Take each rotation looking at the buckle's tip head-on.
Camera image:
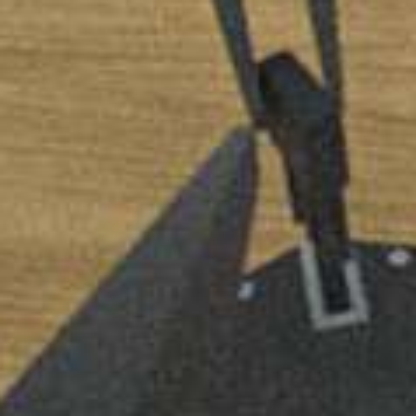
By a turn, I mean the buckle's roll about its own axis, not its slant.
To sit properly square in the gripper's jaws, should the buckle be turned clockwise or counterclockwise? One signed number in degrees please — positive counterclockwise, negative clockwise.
20
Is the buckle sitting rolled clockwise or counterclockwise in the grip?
clockwise
